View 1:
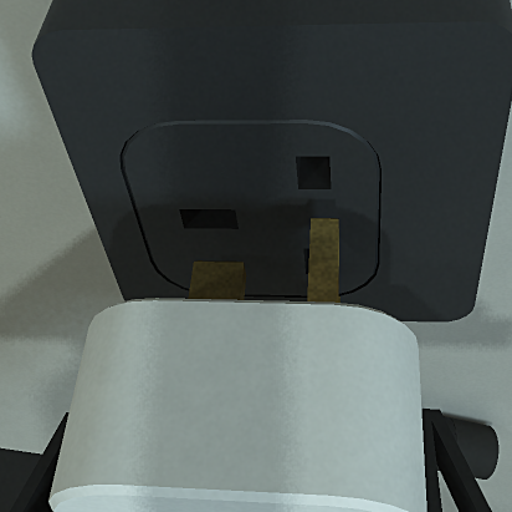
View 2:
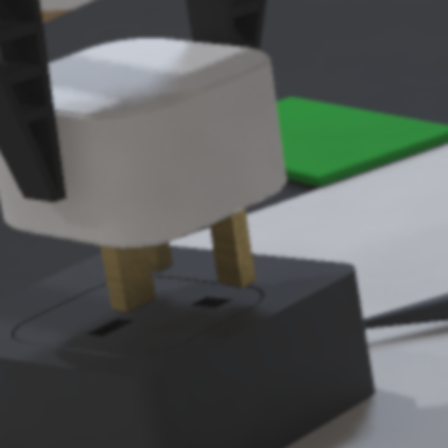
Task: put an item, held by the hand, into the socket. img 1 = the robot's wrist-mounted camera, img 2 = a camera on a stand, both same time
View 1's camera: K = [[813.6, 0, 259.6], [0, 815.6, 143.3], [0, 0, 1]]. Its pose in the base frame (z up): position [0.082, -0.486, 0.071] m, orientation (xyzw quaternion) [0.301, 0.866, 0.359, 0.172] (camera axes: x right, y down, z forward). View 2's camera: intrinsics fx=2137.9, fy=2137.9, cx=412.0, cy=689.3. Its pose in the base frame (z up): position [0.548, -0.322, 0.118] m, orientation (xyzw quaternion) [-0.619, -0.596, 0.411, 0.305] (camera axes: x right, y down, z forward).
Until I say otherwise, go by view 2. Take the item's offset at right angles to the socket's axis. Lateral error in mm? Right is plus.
5.5 mm

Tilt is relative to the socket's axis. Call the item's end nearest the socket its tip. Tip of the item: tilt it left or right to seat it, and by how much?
Right by 2.3°

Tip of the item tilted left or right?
Left

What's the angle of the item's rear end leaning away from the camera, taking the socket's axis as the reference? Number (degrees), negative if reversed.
-2.4

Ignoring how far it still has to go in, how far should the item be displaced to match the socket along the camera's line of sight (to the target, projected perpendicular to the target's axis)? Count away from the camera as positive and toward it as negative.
+3.8 mm
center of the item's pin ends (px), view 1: (267, 266)
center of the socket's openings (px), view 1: (256, 219)
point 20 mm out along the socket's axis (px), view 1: (244, 332)
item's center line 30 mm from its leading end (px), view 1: (251, 458)
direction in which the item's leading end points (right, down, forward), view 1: [0.08, -0.76, 0.64]
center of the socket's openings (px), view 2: (137, 313)
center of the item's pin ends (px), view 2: (161, 292)
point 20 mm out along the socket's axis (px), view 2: (115, 213)
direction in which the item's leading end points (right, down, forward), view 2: [0.10, 0.86, 0.51]
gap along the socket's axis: 4.4 mm
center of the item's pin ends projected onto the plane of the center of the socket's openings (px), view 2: (166, 314)
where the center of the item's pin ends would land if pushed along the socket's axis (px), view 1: (269, 244)
